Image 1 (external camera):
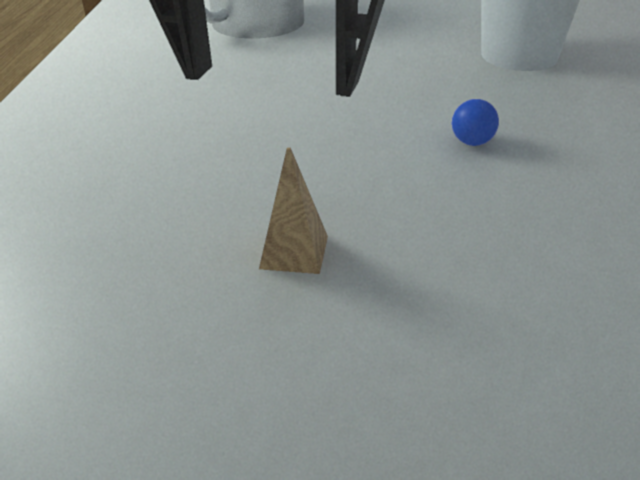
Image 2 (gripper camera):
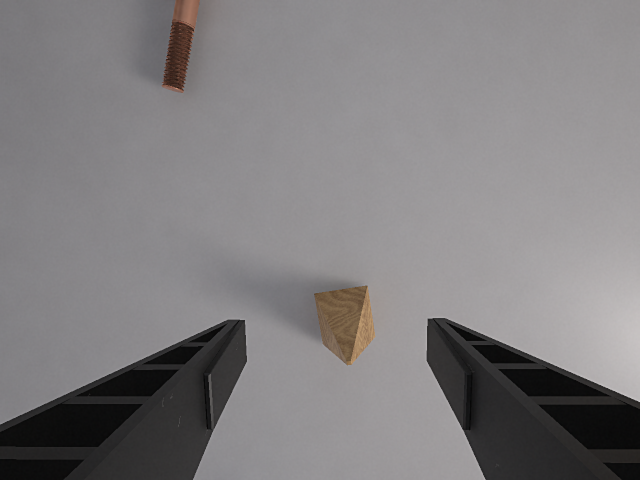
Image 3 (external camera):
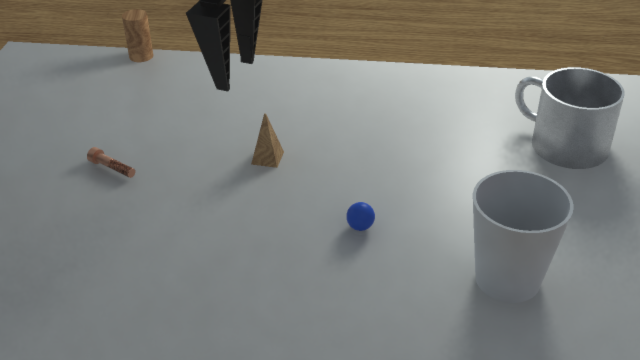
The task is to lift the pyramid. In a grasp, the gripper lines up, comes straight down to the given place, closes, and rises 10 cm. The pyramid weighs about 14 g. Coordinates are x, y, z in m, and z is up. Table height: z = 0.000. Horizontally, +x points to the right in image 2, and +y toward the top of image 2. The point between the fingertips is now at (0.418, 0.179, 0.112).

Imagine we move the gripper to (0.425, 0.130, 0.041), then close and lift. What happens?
The fingers miss it, and close on air.

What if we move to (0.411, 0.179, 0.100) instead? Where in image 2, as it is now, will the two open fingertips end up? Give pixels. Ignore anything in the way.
(232, 327) and (397, 326)

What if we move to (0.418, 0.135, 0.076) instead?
(267, 409) and (402, 409)

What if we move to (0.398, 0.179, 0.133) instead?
(152, 372) and (367, 371)

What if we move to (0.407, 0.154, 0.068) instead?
(245, 355) and (375, 354)
